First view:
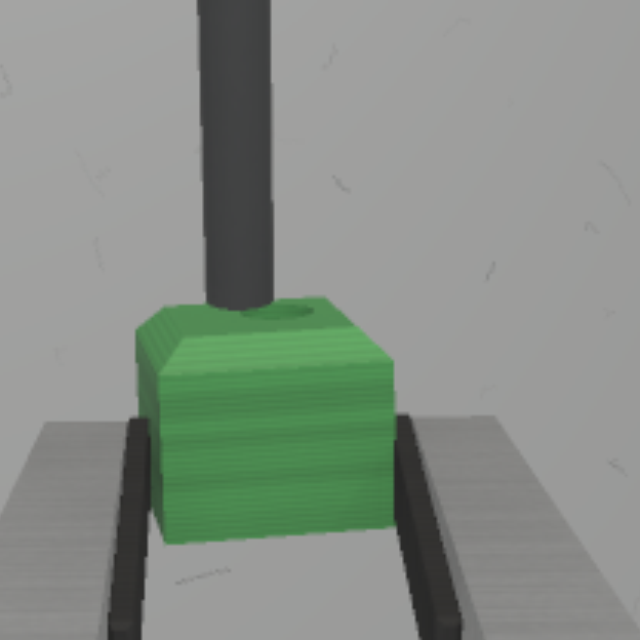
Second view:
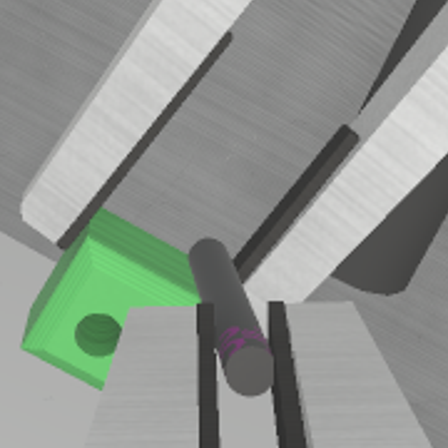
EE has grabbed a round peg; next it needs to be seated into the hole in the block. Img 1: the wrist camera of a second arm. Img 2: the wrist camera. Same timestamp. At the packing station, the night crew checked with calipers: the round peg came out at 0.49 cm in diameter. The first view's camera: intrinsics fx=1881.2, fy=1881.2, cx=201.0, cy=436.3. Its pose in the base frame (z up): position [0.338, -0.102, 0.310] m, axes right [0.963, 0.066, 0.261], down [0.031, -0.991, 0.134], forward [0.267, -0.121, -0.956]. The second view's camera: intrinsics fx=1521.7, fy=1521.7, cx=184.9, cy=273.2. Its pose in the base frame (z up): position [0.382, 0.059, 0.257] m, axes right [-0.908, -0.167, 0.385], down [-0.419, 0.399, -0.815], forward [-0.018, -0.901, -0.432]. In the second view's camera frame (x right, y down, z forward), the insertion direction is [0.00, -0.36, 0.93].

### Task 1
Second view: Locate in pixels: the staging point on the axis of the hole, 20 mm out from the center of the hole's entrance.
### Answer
(89,404)

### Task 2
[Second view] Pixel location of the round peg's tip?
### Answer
(208,257)

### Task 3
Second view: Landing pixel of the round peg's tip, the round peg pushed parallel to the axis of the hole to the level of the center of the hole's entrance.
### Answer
(207,244)

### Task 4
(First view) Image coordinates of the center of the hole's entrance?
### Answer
(276,311)

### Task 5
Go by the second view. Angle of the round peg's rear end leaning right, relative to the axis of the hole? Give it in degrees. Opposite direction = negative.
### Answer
4

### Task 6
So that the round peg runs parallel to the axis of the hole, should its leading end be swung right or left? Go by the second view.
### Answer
right

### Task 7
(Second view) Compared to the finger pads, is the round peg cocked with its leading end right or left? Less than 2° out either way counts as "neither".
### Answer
left

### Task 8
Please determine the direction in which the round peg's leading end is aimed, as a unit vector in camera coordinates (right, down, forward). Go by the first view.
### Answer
[0.03, 0.92, 0.39]

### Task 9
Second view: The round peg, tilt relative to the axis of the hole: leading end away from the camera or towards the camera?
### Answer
away

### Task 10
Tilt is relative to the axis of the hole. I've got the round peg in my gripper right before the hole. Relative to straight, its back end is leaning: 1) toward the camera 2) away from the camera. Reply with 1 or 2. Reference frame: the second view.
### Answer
1

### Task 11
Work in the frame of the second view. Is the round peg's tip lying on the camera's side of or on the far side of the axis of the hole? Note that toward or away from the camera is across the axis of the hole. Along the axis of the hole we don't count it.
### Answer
camera's side

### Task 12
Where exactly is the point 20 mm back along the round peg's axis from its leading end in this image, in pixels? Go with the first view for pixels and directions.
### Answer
(234,19)

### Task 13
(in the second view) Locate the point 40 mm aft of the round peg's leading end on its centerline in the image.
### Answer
(246,359)

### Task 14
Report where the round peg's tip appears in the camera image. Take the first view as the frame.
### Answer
(239,299)

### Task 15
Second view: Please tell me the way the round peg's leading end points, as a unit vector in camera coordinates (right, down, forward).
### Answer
[-0.08, -0.25, 0.96]

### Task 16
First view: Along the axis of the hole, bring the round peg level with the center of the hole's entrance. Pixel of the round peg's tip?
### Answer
(241,362)

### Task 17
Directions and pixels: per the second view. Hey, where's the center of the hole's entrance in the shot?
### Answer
(98,335)

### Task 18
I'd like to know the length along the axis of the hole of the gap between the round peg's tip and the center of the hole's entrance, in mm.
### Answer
5 mm
